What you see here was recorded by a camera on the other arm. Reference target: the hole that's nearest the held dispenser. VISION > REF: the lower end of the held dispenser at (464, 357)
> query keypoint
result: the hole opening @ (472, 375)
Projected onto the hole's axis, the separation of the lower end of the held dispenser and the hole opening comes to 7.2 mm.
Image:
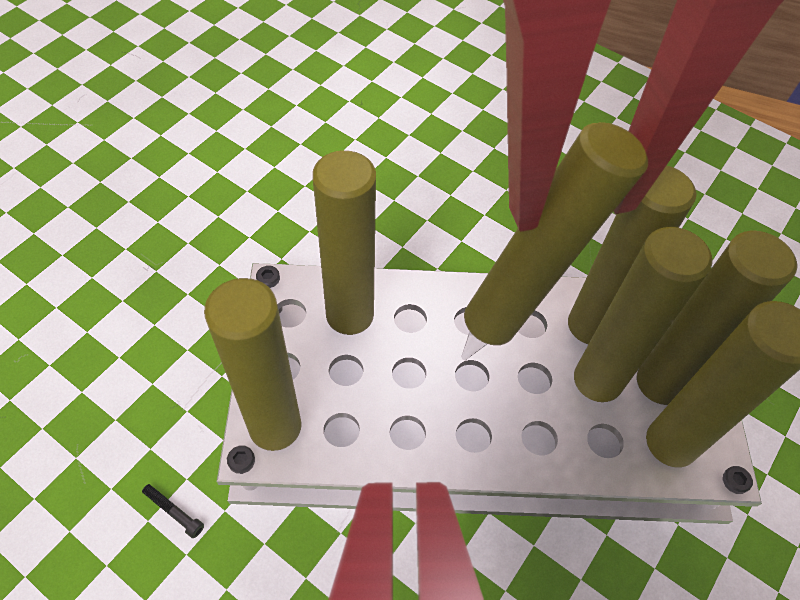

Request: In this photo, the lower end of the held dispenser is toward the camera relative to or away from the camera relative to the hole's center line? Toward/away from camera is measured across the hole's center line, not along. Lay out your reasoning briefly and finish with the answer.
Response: Tip at (464, 357), hole at (472, 375)
Gap along the axis ≈ 7.2 mm
Pushed straight in, it lands at (461, 369)
Its miss has a component of 2.7 px away from the camera
Scale that way ≈ 3.25 px/mm
Offset = 2.7 / 3.25 = 0.8 mm
=> Away
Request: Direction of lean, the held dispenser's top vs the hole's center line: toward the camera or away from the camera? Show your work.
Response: Tip at (464, 357)
50 mm back along its center line: (547, 241)
If it were straight, that would be at (491, 247)
The difference has a component of 24.2 px away from the camera
At about 3.79 px/mm, that's 24.2 / 3.79 = 6.4 mm
Its top leans asin(6.4 / 50) = 7° that way, so its tip points toward the camera
=> Away
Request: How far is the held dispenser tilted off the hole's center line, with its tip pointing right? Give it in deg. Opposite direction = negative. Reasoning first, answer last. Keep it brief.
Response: Tip at (464, 357)
50 mm back along its center line: (547, 241)
If it were straight, that would be at (491, 247)
The difference has a component of 53.2 px right
At about 4.82 px/mm, that's 53.2 / 4.82 = 11.0 mm
Its top leans asin(11.0 / 50) = 13° that way, so its tip points left
=> -13
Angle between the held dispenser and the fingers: 15°
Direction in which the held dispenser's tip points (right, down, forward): [-0.28, 0.55, 0.79]
